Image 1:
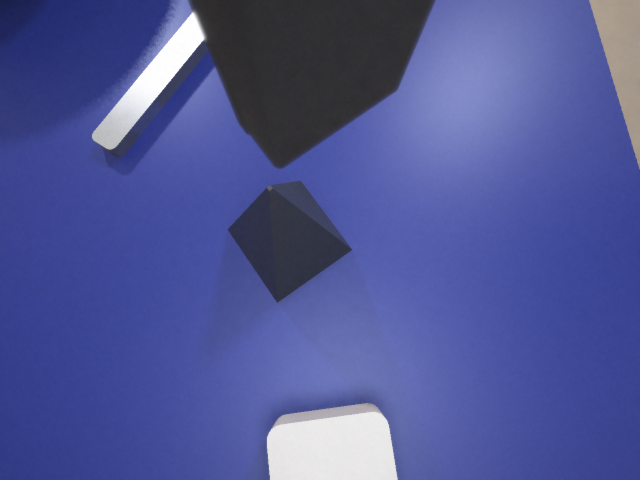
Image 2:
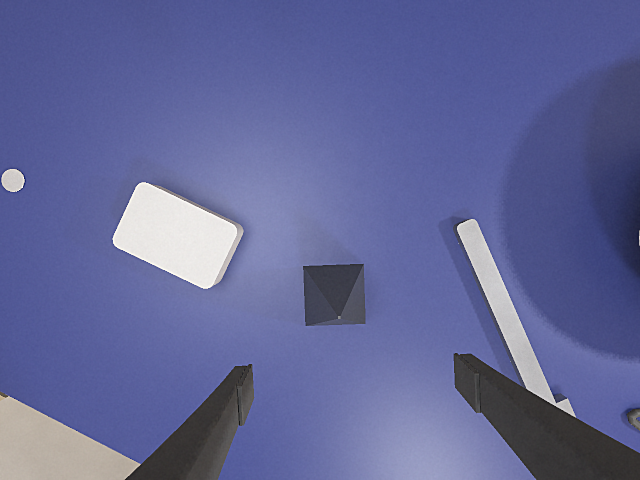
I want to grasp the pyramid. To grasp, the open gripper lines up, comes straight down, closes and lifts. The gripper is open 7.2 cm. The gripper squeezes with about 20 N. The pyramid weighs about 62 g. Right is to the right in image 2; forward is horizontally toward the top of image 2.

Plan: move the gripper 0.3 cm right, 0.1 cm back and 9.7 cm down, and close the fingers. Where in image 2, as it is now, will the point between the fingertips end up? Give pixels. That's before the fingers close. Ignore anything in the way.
(345, 315)

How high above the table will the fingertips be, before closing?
8.9 cm

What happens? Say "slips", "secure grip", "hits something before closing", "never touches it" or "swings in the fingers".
never touches it

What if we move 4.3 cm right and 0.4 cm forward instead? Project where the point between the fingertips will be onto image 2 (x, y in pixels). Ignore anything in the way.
(473, 363)

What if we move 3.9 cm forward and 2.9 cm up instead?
(363, 279)
